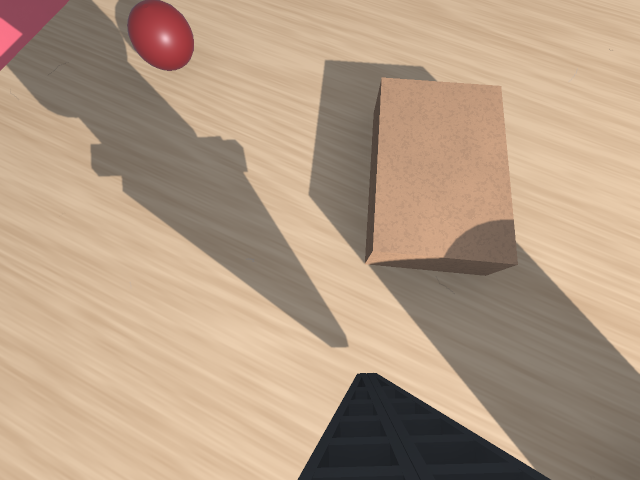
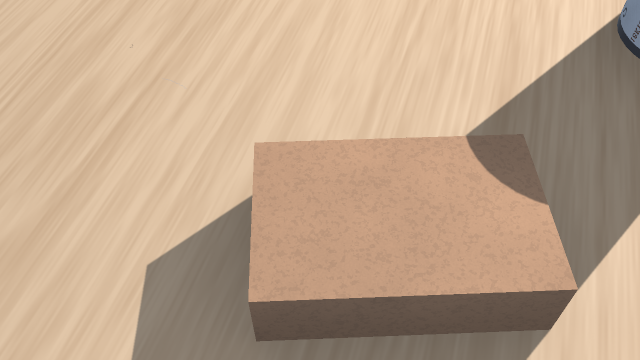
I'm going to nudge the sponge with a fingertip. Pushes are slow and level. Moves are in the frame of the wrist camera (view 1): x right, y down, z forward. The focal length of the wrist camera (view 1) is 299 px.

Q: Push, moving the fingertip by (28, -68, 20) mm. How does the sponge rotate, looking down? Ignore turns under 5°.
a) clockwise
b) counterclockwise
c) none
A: c
